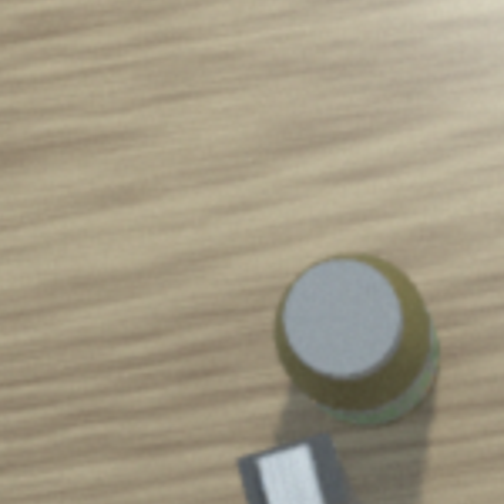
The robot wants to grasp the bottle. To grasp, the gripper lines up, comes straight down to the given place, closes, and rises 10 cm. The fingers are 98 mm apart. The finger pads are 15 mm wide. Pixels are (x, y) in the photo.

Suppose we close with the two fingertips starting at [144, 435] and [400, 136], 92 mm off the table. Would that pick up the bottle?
No.
